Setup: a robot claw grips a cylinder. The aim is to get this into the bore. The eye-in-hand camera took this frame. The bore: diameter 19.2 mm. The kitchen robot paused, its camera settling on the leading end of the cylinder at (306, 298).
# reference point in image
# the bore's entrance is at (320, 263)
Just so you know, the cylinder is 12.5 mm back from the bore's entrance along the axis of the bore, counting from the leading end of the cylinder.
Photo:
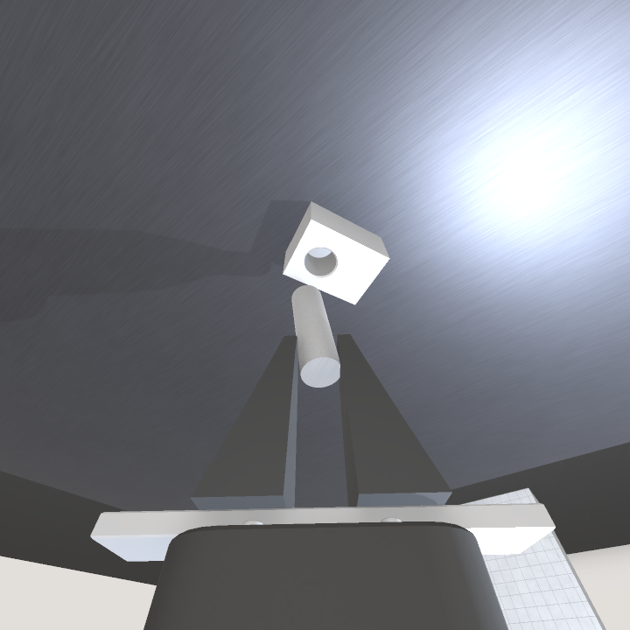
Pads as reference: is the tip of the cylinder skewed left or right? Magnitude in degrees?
7° left
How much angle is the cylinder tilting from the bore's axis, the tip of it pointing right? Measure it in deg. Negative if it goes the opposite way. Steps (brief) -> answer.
Tip at (306, 298)
50 mm back along its center line: (317, 353)
If it were straight, that would be at (305, 360)
The difference has a component of 12.2 px right
At about 2.14 px/mm, that's 12.2 / 2.14 = 5.7 mm
Its back end leans asin(5.7 / 50) = 7° that way, so its tip points left
Final answer: -7
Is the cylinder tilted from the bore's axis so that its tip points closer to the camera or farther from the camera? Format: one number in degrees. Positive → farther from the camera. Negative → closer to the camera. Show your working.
If it were straight, the cylinder would be seen about 36° from end-on
It's seen about 31° from end-on
Its back end leans 36 - 31 = 5° closer to the camera, so its tip points farther from the camera
Final answer: 5
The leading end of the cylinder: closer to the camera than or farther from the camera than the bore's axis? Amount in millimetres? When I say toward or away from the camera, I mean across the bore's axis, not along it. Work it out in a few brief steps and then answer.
Tip at (306, 298), bore at (320, 263)
Gap along the axis ≈ 12.5 mm
Pushed straight in, it lands at (306, 286)
Its miss has a component of 23.4 px farther from the camera
Scale that way ≈ 1.4 px/mm
Offset = 23.4 / 1.4 = 16.7 mm
Final answer: 16.7 mm farther
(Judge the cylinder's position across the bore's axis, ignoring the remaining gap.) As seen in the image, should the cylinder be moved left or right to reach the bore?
Right
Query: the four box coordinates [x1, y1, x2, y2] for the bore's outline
[304, 248, 336, 276]
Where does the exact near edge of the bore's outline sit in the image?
(320, 248)
